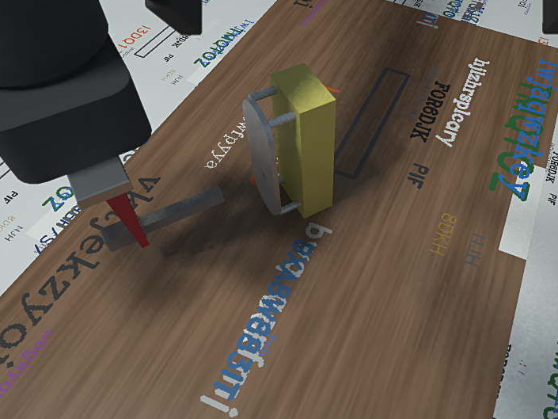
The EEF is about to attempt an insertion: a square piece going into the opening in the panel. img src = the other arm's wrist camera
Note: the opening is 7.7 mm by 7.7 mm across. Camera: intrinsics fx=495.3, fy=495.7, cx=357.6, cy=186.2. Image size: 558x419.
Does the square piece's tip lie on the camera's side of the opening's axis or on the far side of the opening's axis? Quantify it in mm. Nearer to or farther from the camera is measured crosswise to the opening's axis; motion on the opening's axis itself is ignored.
Unclear from this view: probably between 1.0 mm to the far side and 14.0 mm to the far side. A closer look or another angle would help.

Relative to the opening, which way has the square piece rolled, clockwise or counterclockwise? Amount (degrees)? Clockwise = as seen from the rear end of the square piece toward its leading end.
Unclear from this view: probably between 17° clockwise and 22° counterclockwise. A closer look or another angle would help.
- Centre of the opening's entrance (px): [264, 175]
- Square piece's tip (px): [221, 193]
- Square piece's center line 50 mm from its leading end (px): [141, 226]
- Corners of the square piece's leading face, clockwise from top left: [218, 186], [223, 194], [224, 200], [220, 193]
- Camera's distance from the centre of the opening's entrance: 32.2 cm
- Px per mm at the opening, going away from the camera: 0.3
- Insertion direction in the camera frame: [0.84, -0.39, 0.37]
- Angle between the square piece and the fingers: 88°
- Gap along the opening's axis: 28.1 mm
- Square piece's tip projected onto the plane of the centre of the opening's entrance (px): [262, 176]
